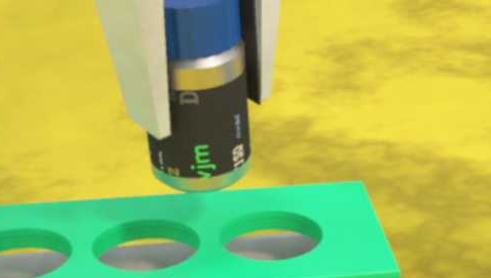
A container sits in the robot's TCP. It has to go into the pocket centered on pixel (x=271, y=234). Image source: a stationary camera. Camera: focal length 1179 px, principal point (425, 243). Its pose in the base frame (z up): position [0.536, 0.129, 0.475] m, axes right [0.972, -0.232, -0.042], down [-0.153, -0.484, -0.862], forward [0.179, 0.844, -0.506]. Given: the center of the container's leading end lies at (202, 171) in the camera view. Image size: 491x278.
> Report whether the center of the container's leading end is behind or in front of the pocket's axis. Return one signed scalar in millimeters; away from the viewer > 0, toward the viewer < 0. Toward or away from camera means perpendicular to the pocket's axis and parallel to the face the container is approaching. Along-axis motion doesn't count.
5.7
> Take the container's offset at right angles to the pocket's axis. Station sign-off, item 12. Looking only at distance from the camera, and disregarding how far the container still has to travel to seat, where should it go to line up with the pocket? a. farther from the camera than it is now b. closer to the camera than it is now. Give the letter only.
b
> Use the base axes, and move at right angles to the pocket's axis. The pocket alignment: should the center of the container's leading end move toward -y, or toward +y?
-y
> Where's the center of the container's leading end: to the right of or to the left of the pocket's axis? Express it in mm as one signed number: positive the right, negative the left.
-16.0
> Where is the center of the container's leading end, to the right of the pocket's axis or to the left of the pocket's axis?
left
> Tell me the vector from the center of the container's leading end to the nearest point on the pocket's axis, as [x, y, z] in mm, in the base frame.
[15.5, -6.9, -1.3]
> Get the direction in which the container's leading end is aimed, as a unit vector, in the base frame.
[-0.05, 0.08, -1.00]
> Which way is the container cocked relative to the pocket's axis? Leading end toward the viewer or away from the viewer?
away
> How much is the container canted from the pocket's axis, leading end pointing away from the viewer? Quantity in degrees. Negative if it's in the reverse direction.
5
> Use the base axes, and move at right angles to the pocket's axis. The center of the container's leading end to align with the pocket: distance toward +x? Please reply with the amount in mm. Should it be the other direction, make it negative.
15.5
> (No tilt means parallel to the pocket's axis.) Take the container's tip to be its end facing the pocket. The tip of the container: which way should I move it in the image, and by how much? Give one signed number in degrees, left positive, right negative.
2°
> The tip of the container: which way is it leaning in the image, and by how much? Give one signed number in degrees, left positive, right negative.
-2°
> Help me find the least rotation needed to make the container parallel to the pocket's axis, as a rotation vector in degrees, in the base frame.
[-5, 2, 0]
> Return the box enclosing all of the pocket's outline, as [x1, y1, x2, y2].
[218, 210, 323, 260]
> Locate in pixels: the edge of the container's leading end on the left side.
(160, 173)
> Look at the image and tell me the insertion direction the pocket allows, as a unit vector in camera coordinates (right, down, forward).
[-0.04, 0.87, 0.49]
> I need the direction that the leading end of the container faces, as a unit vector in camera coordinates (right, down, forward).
[-0.03, 0.83, 0.56]
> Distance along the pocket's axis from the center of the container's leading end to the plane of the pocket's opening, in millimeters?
15.2 mm
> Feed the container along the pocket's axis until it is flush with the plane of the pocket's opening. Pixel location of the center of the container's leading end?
(205, 226)
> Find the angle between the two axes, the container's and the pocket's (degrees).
5°
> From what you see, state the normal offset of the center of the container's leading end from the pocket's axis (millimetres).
17.0 mm
